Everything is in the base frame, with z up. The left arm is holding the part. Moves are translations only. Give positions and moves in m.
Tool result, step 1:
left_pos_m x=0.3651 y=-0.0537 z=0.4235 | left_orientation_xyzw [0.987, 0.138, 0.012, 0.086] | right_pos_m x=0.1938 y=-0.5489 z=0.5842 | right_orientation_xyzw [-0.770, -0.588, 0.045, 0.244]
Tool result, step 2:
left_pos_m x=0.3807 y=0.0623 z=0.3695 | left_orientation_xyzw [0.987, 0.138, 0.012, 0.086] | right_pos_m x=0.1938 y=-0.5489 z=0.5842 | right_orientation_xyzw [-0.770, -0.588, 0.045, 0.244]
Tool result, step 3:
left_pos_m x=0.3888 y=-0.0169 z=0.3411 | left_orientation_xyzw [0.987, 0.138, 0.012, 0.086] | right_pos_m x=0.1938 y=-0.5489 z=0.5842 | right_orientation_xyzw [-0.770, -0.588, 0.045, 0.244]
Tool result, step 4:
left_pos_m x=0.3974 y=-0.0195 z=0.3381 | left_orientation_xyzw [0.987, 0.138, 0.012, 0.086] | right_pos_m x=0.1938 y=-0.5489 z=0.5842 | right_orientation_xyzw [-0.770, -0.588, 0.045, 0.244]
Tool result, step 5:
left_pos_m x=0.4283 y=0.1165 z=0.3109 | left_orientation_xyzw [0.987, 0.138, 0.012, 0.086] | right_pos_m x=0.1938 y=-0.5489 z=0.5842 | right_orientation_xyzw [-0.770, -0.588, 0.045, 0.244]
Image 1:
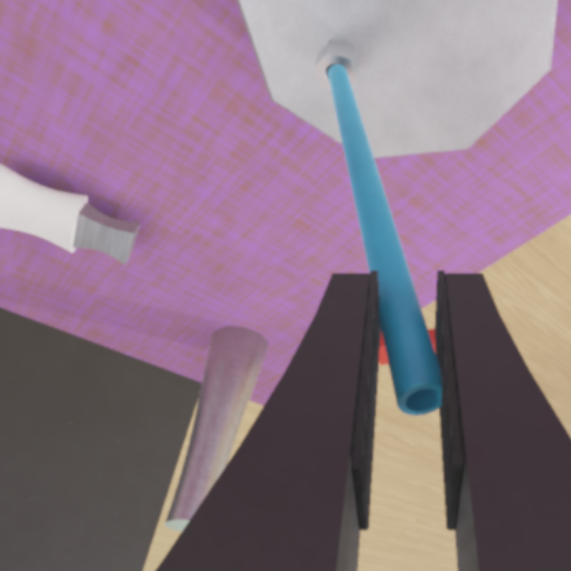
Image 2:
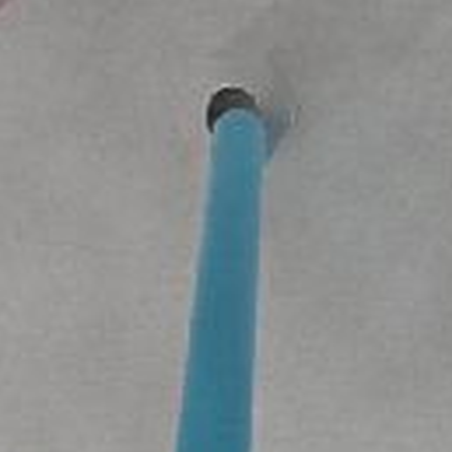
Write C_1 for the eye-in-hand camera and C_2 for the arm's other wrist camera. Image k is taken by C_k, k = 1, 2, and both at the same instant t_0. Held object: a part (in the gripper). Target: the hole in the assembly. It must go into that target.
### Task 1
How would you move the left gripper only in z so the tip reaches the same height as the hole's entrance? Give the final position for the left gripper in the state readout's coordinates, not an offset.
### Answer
x=0.4283 y=0.1165 z=0.3072
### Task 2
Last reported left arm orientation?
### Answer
[0.987, 0.138, 0.012, 0.086]
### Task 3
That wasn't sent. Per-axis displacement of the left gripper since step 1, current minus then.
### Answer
x=0.0632 y=0.1702 z=-0.1126
